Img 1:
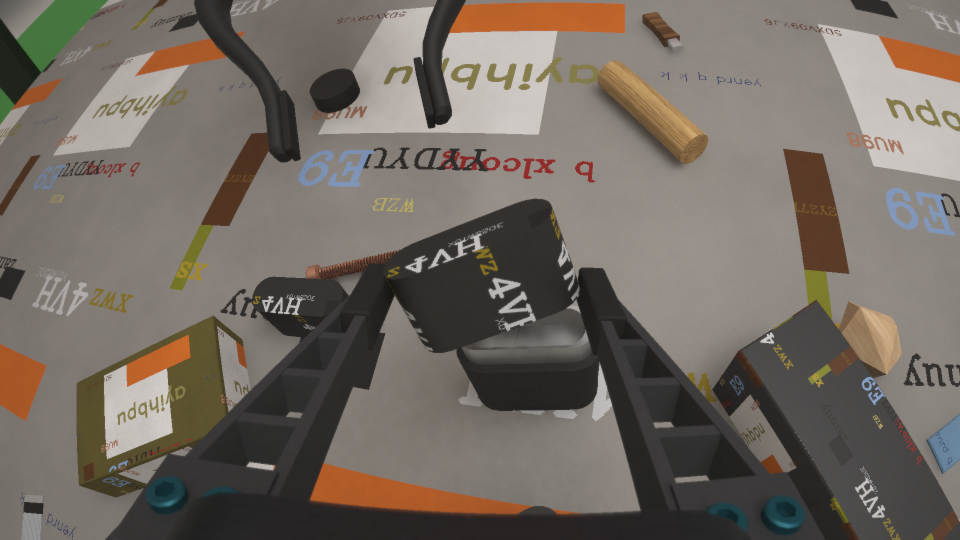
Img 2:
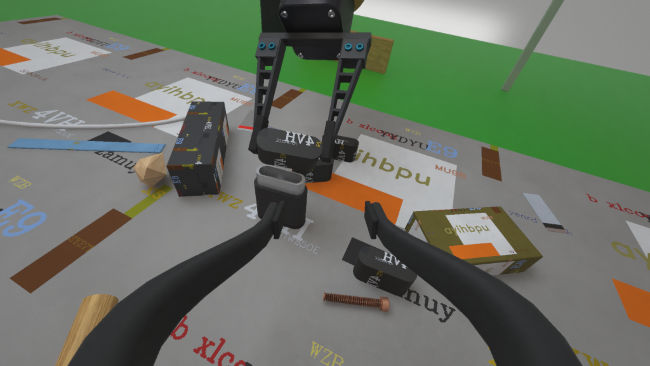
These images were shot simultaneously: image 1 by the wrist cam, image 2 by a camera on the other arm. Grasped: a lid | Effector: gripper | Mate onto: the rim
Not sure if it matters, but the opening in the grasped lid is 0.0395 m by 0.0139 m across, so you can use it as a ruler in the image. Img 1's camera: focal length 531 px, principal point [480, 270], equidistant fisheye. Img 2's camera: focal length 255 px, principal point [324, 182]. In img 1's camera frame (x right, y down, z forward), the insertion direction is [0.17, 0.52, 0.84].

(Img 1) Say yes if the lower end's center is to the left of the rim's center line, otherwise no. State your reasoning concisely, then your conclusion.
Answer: Lower end at [500, 314], rim at [524, 327]
Gap along the axis ≈ 15.1 mm
Pushed straight on, it lands at [507, 338]
Its miss has a component of 18.6 px left
Scale that way ≈ 3.64 px/mm
Offset = 18.6 / 3.64 = 5.1 mm
Final answer: Yes
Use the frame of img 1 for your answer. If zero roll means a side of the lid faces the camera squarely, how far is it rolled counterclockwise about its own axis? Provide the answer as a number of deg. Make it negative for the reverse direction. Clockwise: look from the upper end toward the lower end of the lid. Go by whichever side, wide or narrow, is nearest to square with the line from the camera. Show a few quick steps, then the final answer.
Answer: Across its lower end, its midline runs from [424, 341] to [579, 285]
Square to the camera, that would run from [424, 348] to [575, 279]
So it's rolled about 8° clockwise
Final answer: -8
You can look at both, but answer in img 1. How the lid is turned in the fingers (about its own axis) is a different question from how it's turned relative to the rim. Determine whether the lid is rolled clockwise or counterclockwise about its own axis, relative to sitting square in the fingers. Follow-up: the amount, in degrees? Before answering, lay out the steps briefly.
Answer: Across its lower end, its midline runs from [424, 341] to [579, 285]
Square in the fingers, that would run from [424, 336] to [580, 289]
So it's rolled about 6° counterclockwise
Final answer: Counterclockwise, 6 degrees
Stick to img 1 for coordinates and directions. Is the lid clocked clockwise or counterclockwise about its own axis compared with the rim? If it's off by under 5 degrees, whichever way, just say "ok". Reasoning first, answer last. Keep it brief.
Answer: Across its lower end, its midline runs from [424, 341] to [579, 285]
Matched to the rim, that would run from [427, 328] to [581, 297]
So it's rolled about 15° counterclockwise
Final answer: Counterclockwise
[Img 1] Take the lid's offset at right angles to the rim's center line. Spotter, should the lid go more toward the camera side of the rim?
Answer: No
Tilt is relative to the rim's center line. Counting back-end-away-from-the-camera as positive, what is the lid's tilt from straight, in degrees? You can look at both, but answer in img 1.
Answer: 28 degrees
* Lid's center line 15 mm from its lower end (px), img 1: [478, 265]
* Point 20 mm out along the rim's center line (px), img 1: [516, 292]
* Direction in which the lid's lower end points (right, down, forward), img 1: [0.37, 0.80, 0.47]
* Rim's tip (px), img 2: [280, 174]
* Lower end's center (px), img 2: [287, 157]
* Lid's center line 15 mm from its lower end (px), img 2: [289, 148]
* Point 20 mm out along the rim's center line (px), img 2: [280, 153]
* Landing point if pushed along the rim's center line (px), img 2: [287, 173]
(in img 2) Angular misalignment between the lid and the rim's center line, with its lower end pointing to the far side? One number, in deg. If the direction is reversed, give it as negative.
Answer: 29
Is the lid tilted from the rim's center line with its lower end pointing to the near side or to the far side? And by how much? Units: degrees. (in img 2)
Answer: Far side, 29 degrees
